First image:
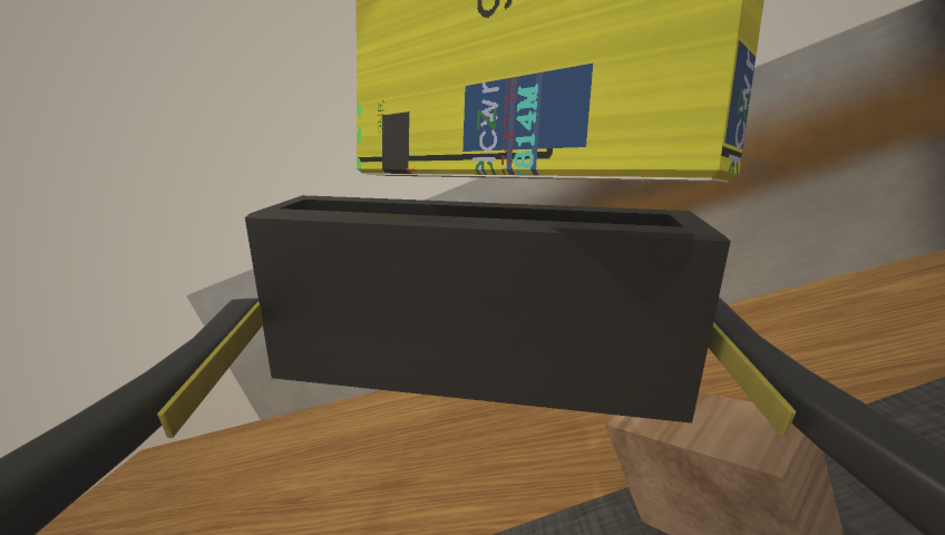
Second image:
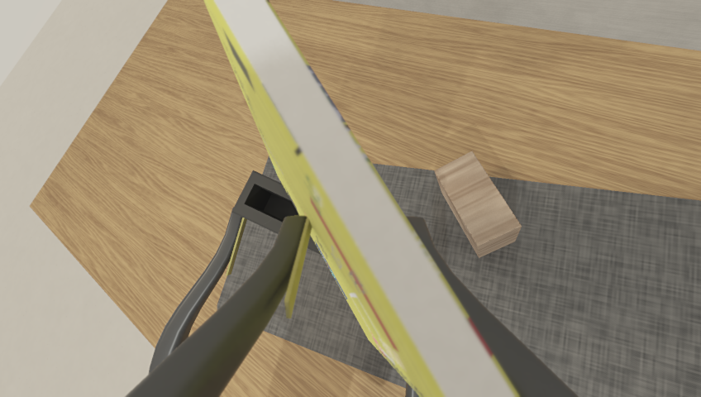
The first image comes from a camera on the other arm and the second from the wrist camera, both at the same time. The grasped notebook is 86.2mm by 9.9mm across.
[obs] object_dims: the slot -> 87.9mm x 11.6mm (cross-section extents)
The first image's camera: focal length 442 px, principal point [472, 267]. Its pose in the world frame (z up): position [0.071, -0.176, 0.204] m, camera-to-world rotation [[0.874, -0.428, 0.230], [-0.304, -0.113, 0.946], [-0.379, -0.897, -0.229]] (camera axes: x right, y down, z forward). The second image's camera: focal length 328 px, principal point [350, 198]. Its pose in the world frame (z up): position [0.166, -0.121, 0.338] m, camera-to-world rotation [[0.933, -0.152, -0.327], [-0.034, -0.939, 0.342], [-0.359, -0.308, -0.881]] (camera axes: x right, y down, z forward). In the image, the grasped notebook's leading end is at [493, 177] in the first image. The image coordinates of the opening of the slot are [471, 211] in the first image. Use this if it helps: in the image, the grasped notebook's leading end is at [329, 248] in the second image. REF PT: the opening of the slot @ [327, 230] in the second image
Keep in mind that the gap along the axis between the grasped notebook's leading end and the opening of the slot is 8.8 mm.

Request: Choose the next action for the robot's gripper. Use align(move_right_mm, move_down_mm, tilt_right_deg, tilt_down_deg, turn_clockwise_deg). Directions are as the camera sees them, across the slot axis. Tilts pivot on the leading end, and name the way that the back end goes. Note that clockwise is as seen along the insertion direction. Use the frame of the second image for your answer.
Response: align(-2.0, -8.6, -4, 9, -35)
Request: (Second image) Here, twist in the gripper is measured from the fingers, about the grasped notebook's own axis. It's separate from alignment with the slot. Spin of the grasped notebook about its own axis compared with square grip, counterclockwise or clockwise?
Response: counterclockwise
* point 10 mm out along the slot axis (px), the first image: [472, 166]
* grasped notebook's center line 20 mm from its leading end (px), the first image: [498, 73]
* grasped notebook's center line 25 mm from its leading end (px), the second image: [330, 239]
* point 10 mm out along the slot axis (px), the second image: [325, 229]
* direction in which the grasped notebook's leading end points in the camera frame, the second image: [-0.07, 0.28, 0.96]
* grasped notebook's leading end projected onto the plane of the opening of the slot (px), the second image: [331, 247]
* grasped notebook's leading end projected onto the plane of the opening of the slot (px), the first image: [492, 219]
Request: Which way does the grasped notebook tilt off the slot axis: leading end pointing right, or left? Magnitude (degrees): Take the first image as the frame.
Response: 2° left
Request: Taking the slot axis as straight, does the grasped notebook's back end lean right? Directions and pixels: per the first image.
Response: yes
